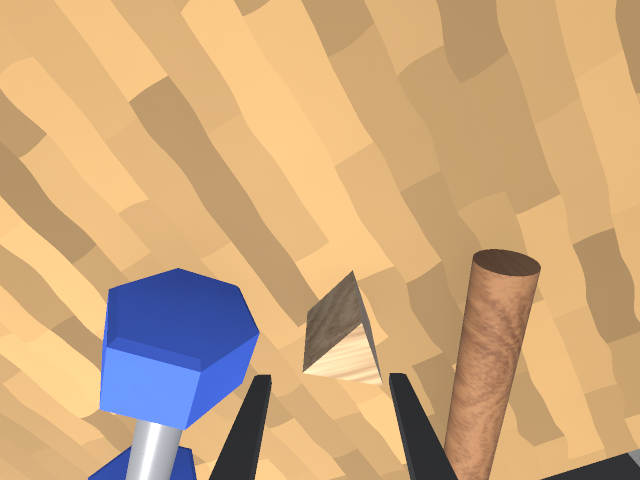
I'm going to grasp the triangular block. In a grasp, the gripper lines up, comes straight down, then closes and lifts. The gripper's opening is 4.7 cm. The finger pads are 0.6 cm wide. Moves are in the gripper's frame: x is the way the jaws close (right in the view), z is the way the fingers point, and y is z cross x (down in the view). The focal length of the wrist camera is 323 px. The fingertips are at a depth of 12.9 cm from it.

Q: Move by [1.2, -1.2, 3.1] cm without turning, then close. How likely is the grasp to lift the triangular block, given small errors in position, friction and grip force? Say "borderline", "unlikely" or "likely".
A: borderline
